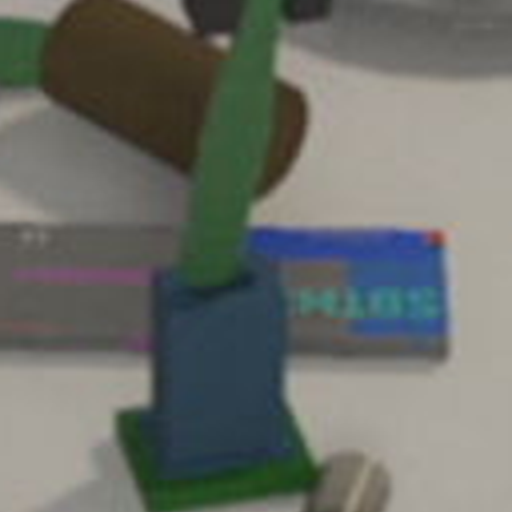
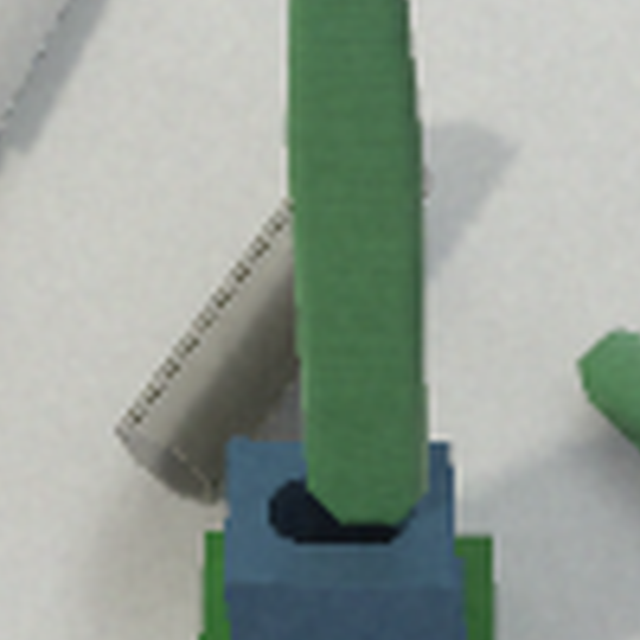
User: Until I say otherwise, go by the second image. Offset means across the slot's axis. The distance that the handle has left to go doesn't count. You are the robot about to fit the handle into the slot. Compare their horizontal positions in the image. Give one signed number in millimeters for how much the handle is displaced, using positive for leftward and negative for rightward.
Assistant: -2.9 mm
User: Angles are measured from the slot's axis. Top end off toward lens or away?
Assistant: away
